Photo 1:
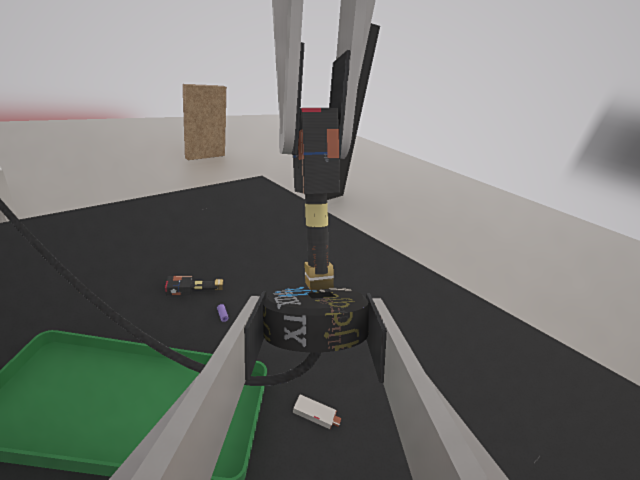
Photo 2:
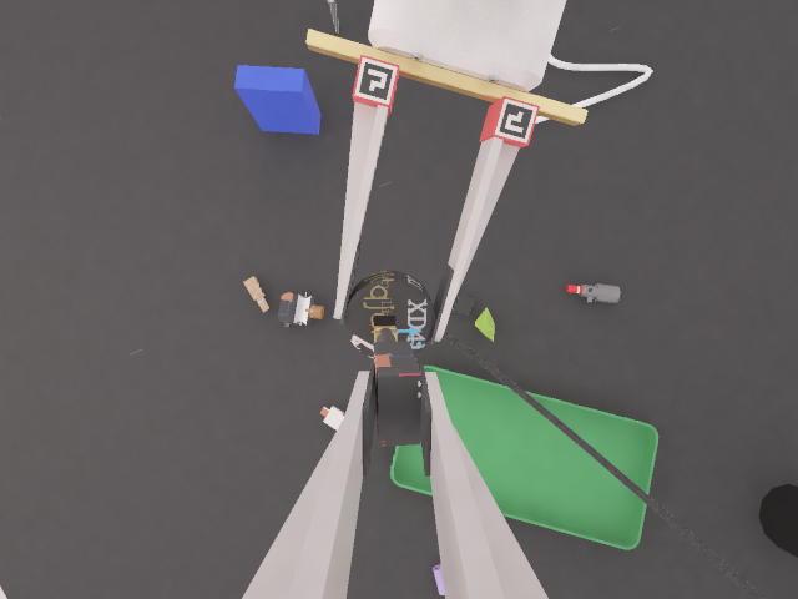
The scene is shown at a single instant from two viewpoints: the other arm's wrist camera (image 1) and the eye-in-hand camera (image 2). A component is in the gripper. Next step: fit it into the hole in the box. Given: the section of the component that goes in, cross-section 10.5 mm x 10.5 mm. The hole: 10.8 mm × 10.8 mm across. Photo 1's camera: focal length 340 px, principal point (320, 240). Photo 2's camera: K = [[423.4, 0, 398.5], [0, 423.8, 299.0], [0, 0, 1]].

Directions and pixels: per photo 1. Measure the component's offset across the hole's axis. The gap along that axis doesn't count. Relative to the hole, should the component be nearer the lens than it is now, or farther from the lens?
Nearer
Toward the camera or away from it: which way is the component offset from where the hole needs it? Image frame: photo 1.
Away
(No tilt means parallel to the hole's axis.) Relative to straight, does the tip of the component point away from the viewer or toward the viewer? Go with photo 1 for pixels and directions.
away
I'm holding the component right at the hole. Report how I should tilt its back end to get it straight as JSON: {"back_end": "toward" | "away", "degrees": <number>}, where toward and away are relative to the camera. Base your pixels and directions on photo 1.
{"back_end": "away", "degrees": 7}
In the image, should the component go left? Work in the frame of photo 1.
No
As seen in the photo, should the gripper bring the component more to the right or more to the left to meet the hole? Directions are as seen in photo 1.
It should bring it more to the right.
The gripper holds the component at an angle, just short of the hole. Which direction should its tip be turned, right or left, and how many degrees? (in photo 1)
Left, 2 degrees
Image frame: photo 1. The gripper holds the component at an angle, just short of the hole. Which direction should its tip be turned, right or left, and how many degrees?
Left, 2 degrees
